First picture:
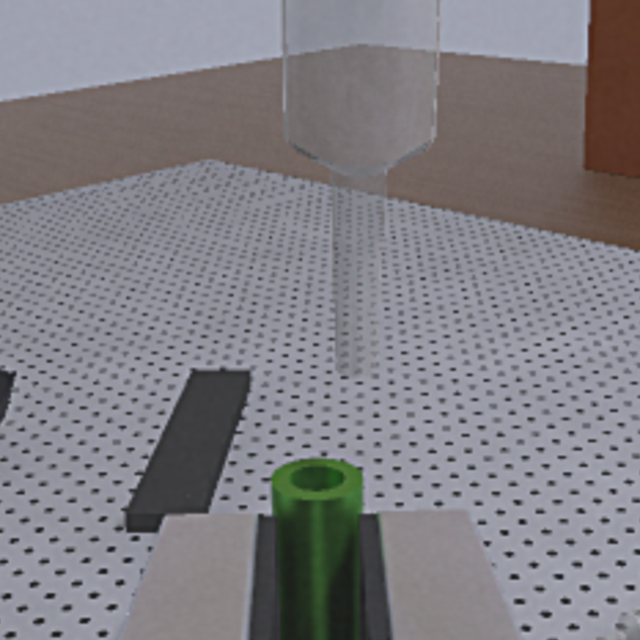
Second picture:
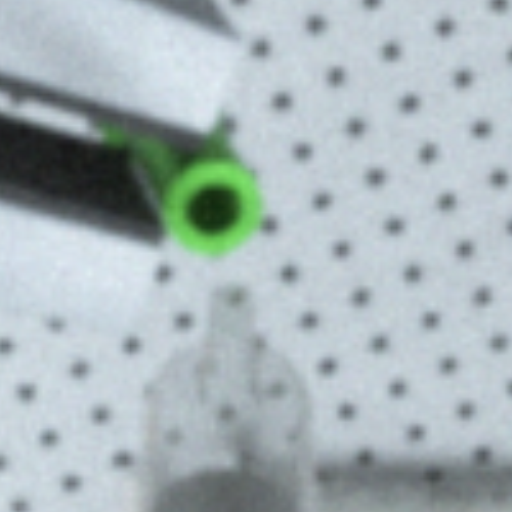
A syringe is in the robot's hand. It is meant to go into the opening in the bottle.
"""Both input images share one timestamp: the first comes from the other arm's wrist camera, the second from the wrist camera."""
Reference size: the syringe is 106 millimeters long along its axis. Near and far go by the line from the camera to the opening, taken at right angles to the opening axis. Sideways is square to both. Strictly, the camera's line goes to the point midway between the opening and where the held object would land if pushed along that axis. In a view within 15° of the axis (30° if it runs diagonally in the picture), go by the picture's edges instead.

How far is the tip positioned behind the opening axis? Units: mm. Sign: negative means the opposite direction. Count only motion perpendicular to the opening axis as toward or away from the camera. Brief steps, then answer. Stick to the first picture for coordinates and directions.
The first picture: tip at (356, 366), opening at (316, 478)
The second picture: tip at (232, 301), opening at (214, 209)
Let g be the gap along the axis, d the offset away from the first picture's camera, and s the offset to the right in the first picture
s ≈ 3.9 mm
In the first picture it looks 10.5 mm out along the axis: 0.89 g + 0.45 d - 0.01 s = 10.5
In the second picture it looks -2.5 mm across the axis (right is positive): 0.66 d - 0.75 s = -2.5
Solving: g = 11.5 mm, d = 0.6 mm
Answer: 0.6

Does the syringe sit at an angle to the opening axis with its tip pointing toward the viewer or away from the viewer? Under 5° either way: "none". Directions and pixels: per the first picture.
away
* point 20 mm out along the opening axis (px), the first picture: (313, 284)
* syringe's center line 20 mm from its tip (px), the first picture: (358, 178)
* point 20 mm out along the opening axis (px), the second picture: (263, 300)
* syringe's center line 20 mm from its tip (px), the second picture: (229, 390)
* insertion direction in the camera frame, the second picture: [-0.18, -0.42, 0.89]
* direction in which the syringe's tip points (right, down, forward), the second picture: [0.04, -0.35, 0.94]
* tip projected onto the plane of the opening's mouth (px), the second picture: (205, 249)
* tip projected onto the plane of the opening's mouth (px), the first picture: (356, 474)

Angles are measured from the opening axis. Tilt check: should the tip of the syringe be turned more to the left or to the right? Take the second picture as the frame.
left
